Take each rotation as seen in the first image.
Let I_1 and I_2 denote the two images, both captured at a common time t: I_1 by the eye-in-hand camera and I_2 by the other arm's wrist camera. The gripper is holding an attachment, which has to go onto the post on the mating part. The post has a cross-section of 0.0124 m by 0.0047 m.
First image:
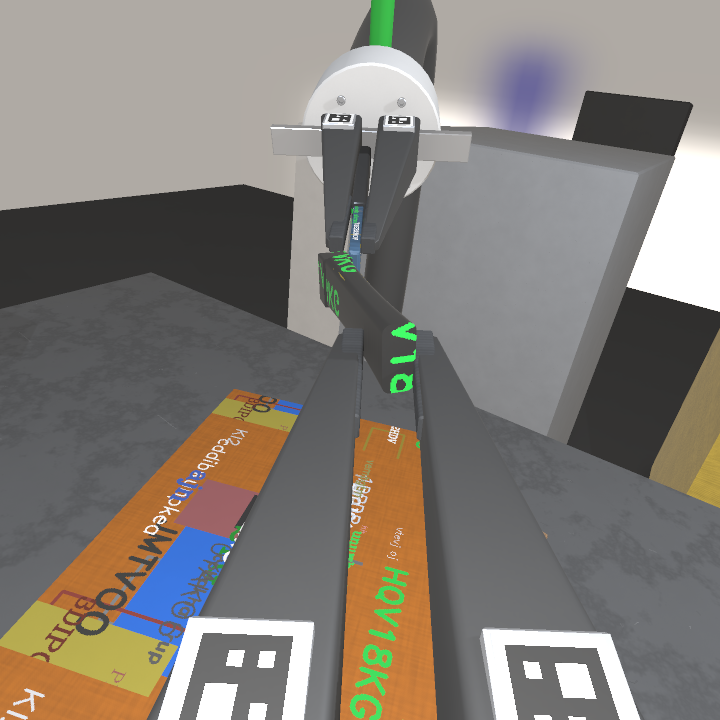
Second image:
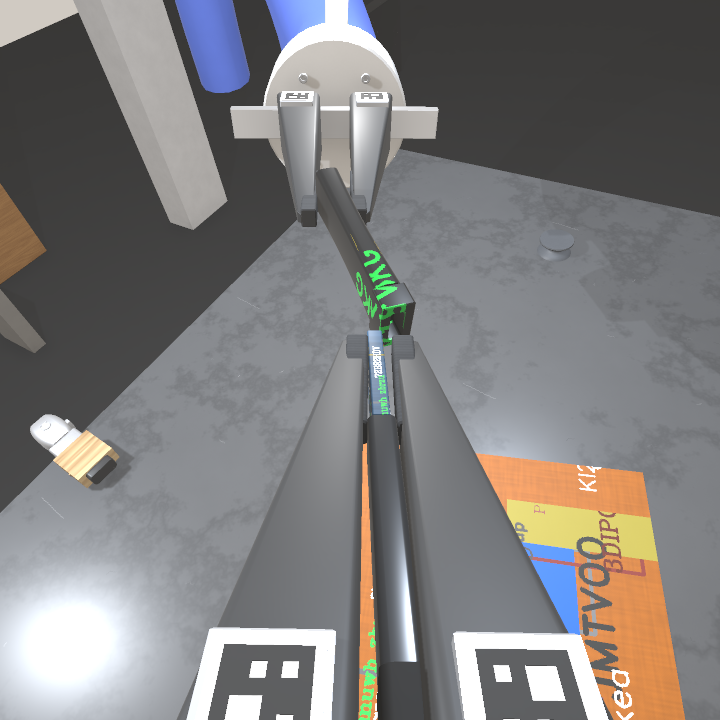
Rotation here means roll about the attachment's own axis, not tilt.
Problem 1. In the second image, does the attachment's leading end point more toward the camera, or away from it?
Toward
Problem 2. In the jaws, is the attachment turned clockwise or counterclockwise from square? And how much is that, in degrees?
2° counterclockwise
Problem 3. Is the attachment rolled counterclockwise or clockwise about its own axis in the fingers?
Counterclockwise
